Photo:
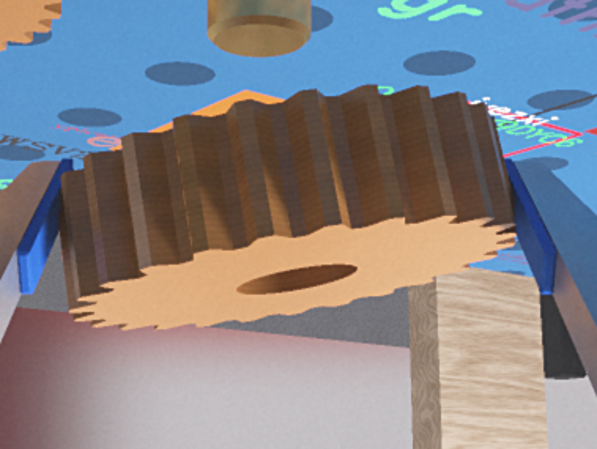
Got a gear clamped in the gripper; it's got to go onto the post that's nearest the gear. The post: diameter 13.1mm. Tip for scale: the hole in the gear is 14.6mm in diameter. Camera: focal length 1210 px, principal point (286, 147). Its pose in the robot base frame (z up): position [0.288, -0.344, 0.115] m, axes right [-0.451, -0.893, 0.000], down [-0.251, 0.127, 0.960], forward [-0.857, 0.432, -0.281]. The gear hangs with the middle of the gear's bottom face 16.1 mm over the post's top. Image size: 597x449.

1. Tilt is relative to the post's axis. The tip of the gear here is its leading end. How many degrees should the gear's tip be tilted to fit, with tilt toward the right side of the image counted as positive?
10.0°
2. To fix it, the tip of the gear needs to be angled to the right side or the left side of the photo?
It needs to be angled to the right side.
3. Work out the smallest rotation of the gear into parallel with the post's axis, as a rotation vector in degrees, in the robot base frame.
[-9, 4, 0]
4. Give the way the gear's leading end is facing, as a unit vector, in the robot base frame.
[0.08, 0.16, -0.98]
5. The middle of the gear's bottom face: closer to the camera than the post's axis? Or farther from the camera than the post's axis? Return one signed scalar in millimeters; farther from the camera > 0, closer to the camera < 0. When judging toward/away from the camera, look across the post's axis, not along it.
0
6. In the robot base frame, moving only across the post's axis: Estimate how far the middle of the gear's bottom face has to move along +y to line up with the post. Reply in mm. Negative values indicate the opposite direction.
+2
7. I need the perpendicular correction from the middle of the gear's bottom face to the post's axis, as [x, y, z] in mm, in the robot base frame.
[1.0, 2.0, 0.0]
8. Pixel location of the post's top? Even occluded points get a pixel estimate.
(259, 41)
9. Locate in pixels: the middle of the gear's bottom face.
(276, 165)
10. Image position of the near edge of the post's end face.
(258, 24)
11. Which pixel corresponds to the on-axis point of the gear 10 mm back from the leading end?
(290, 245)
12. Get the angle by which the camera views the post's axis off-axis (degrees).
68.7°
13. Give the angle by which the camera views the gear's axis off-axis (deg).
74.6°
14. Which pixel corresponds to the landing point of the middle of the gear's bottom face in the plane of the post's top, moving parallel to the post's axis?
(276, 41)
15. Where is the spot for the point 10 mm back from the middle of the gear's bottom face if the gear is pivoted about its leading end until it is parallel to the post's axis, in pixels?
(276, 246)
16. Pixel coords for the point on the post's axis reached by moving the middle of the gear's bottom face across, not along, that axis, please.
(258, 165)
